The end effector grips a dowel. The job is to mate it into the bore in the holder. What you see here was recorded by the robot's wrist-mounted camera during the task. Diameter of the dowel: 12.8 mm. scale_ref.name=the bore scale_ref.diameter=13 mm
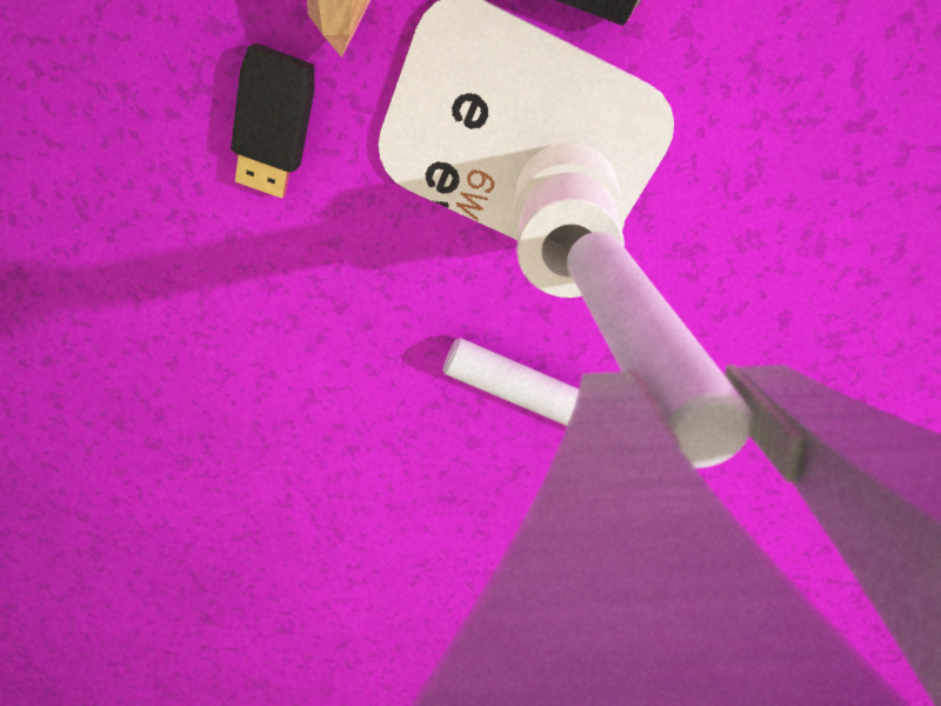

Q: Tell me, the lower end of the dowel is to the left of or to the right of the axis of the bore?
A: Right
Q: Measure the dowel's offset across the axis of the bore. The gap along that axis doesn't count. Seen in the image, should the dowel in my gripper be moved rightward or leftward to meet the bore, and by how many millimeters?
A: Leftward, 5 mm
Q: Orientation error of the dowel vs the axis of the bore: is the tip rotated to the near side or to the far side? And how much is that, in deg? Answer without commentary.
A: 0.8 deg to the far side
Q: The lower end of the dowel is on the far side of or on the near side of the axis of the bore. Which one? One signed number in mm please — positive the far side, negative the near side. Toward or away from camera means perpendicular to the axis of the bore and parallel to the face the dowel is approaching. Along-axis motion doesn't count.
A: 1
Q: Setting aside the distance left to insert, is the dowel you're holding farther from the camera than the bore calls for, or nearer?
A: Farther
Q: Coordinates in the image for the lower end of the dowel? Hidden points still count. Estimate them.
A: (594, 257)
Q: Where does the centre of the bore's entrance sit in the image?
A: (570, 251)
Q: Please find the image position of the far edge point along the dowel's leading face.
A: (596, 278)
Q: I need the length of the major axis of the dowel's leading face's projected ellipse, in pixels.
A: 49
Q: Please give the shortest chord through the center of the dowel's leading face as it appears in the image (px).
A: 42
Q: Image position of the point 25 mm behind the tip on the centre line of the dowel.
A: (625, 305)
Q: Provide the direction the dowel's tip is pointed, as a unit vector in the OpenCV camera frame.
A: [-0.07, -0.50, 0.86]
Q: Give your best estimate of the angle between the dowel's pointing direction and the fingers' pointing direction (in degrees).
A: 10.1
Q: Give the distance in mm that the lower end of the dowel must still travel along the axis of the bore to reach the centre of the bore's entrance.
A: 2 mm
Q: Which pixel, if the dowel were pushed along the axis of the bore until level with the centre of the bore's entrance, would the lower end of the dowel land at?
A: (593, 253)
